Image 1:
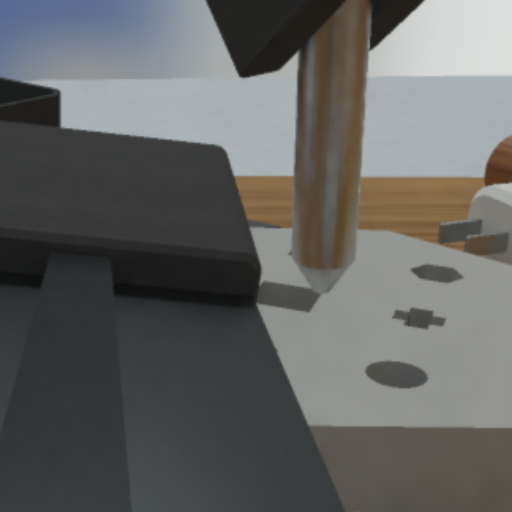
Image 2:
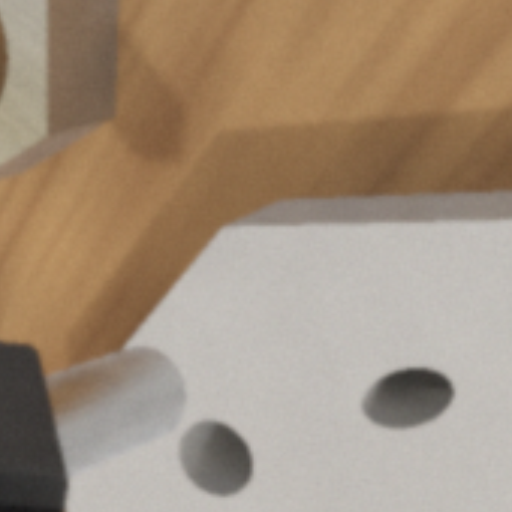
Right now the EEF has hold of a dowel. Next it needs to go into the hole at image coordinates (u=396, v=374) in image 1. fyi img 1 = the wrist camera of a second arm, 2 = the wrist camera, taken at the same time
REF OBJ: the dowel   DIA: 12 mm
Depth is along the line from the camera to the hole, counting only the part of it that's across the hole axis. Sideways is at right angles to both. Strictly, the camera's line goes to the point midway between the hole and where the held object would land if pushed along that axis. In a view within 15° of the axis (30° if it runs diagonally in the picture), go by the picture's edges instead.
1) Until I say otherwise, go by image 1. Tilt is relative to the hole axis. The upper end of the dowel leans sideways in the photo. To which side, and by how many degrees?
Left, 2°
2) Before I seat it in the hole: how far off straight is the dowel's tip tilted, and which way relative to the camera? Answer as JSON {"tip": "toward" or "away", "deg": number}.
{"tip": "away", "deg": 6}
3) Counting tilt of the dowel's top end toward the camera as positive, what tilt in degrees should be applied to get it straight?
-6°
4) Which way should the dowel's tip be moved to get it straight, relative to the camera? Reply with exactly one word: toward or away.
toward
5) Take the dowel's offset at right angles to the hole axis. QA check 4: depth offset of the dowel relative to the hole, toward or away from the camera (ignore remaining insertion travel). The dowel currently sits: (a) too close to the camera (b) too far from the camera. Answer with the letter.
a
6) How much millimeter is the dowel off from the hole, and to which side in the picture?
16.6 mm to the left
